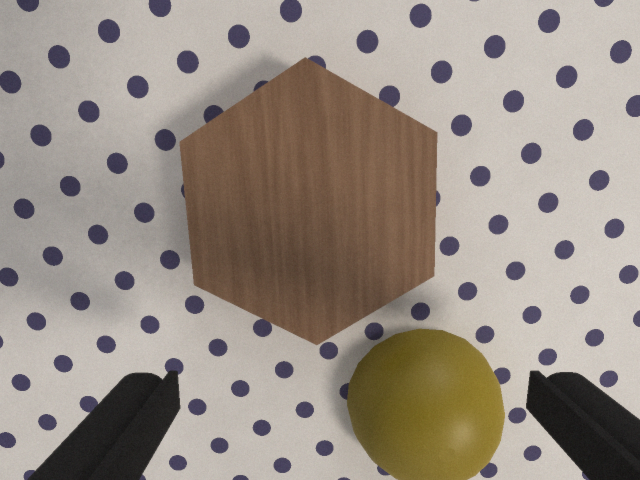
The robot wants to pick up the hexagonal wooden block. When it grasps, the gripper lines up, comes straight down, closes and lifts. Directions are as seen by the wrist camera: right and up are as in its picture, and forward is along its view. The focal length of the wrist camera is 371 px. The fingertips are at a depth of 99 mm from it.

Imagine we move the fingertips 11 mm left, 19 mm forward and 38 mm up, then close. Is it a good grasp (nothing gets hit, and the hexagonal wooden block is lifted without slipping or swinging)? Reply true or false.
true

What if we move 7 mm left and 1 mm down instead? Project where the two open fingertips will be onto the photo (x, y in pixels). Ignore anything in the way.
(153, 391) and (500, 391)

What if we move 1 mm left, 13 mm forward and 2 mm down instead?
(193, 377) and (499, 376)

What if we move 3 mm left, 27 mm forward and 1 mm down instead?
(202, 359) and (474, 359)

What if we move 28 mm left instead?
(76, 389) and (424, 388)

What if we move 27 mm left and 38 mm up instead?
(77, 248) and (425, 249)
